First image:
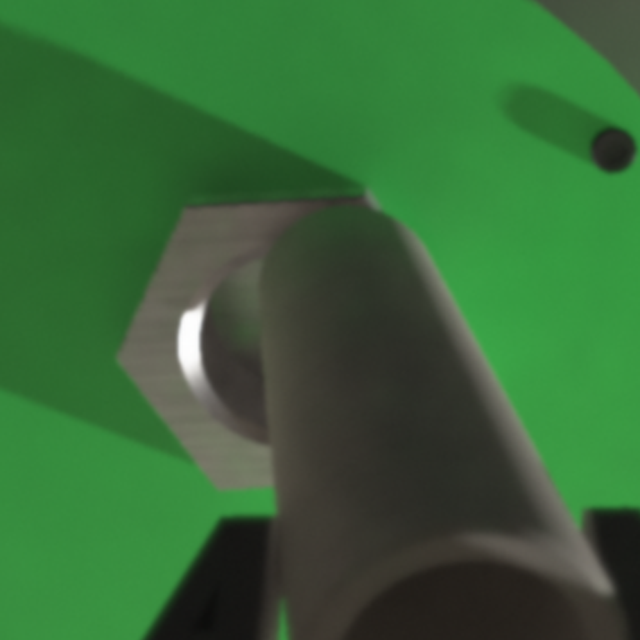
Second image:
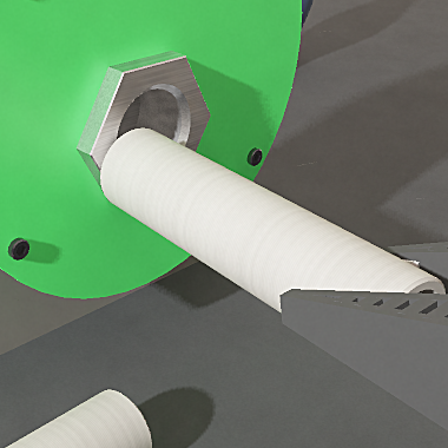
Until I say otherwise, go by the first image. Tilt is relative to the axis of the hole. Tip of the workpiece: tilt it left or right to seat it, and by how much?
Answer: Right by 6°

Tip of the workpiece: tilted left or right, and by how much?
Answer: Left by 6°

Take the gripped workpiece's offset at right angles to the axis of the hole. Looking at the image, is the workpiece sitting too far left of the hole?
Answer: No

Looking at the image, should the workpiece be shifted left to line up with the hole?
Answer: Yes

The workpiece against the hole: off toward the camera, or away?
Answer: toward the camera

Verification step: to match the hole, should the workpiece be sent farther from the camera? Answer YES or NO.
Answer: YES

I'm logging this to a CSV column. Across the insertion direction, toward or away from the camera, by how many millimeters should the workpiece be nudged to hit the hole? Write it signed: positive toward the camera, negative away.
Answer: -10.2
